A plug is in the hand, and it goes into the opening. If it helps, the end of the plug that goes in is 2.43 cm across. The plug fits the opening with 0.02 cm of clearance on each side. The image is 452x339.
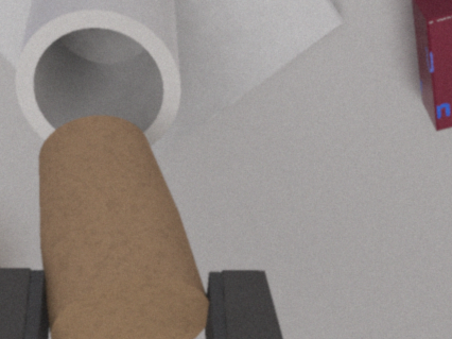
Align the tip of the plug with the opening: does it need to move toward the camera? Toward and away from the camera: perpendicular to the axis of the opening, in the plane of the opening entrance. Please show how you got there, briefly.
Leading end at (94, 156), opening at (99, 90)
Gap along the axis ≈ 16.6 mm
Pushed straight in, it lands at (97, 110)
Its miss has a component of 20.7 px away from the camera
Scale that way ≈ 4.71 px/mm
Offset = 20.7 / 4.71 = 4.4 mm
So: yes
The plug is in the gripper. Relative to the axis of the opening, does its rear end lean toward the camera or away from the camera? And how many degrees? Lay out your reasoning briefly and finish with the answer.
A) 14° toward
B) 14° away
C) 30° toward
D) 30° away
Leading end at (94, 156)
30 mm back along its center line: (124, 291)
If it were straight, that would be at (87, 259)
The difference has a component of 35.1 px away from the camera
At about 4.87 px/mm, that's 35.1 / 4.87 = 7.2 mm
Its rear end leans asin(7.2 / 30) = 14° that way, so its leading end points toward the camera
So: B
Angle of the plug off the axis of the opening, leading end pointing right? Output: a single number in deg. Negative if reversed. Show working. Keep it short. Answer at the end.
Leading end at (94, 156)
30 mm back along its center line: (124, 291)
If it were straight, that would be at (87, 259)
The difference has a component of 39.9 px right
At about 6.33 px/mm, that's 39.9 / 6.33 = 6.3 mm
Its rear end leans asin(6.3 / 30) = 12° that way, so its leading end points left
So: -12
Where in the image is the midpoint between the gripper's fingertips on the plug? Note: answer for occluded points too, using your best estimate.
(127, 293)
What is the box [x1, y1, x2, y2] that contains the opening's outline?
[33, 27, 163, 146]
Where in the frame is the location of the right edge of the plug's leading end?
(148, 153)
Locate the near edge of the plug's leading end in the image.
(100, 115)
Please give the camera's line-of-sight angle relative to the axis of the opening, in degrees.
28
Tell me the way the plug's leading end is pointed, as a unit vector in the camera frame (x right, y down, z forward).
[-0.24, -0.83, 0.50]
